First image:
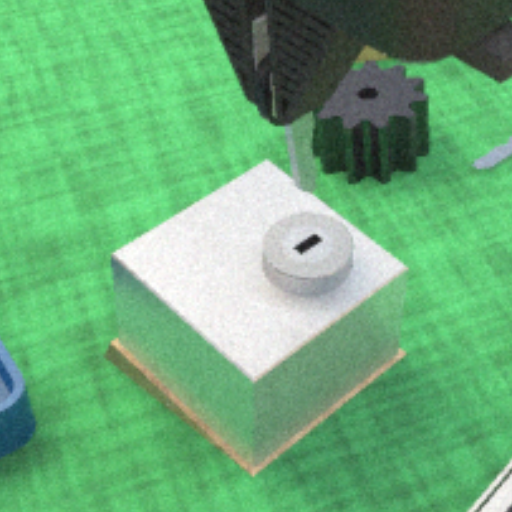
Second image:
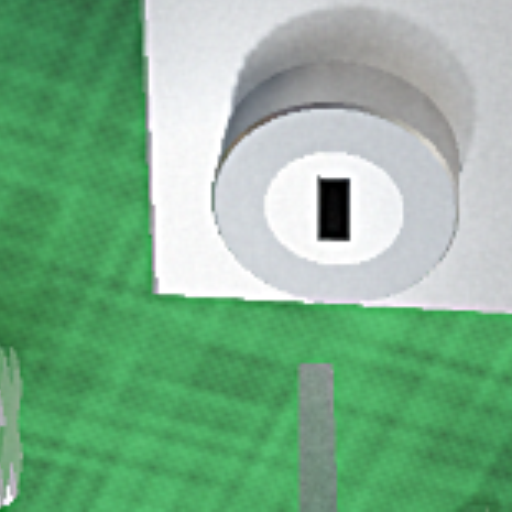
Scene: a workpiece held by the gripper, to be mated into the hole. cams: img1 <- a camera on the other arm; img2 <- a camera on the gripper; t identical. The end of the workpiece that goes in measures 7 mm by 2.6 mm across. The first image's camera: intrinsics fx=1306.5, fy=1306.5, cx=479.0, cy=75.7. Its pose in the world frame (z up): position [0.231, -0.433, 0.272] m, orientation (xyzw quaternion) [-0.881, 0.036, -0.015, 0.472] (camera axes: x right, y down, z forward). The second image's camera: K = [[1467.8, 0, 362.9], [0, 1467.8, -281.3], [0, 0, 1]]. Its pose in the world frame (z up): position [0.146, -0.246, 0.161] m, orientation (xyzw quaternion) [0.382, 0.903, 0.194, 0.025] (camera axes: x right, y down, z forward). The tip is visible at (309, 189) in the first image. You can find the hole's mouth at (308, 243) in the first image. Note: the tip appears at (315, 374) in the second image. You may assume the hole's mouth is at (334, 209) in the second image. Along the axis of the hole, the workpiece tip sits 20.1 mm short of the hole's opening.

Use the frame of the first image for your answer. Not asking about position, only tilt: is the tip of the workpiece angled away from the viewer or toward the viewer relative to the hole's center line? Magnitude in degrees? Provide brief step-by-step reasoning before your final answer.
Tip at (309, 189)
20 mm back along its center line: (300, 129)
If it were straight, that would be at (312, 129)
The difference has a component of 0.1 px toward the viewer
At about 2.84 px/mm, that's 0.1 / 2.84 = 0.0 mm
Its back end leans asin(0.0 / 20) = 0° that way
Answer: 0 degrees
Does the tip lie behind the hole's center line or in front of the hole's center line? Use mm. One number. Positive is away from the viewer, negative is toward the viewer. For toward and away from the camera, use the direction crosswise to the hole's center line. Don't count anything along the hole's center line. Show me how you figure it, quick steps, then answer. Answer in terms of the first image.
The first image: tip at (309, 189), hole at (308, 243)
The second image: tip at (315, 374), hole at (334, 209)
Let g be the gap along the axis, d the offset away from the first image's camera, and s the offset to the right in the first image
s ≈ -0.2 mm
In the first image it looks 13.5 mm out along the axis: 0.68 g + 0.73 d = 13.5
In the second image it looks 0.0 mm across the axis (right is positive): 0.77 d - 0.64 s = 0.0
Solving: g = 20.0 mm, d = -0.2 mm
Answer: -0.2
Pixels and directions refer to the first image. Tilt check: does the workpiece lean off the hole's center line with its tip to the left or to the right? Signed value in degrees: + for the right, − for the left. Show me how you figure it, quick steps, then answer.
Tip at (309, 189)
20 mm back along its center line: (300, 129)
If it were straight, that would be at (312, 129)
The difference has a component of 12.2 px to the left
At about 4.24 px/mm, that's 12.2 / 4.24 = 2.9 mm
Its back end leans asin(2.9 / 20) = 8° that way, so its tip points to the right
Answer: 8
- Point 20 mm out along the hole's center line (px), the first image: (310, 188)
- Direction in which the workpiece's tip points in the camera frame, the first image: [0.03, 0.76, 0.65]
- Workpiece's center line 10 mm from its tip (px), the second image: (317, 468)
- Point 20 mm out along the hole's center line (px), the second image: (315, 376)
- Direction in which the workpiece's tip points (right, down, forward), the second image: [-0.04, -0.27, 0.96]
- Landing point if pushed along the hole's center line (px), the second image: (334, 207)
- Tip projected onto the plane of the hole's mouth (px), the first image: (307, 244)
